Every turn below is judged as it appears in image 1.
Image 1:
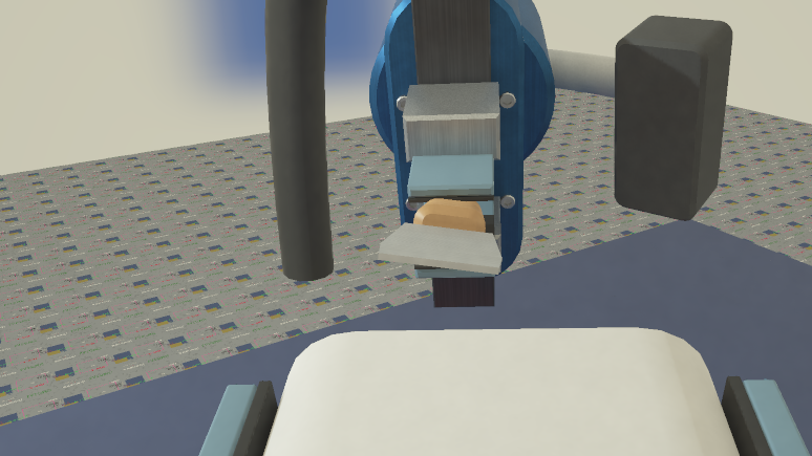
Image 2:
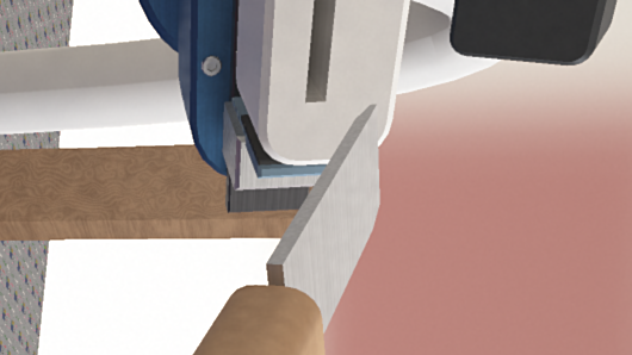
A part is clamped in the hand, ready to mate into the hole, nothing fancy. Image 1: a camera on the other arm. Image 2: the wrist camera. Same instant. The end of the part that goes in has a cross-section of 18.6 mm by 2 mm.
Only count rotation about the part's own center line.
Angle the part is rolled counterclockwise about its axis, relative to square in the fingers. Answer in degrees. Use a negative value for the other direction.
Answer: -9.3
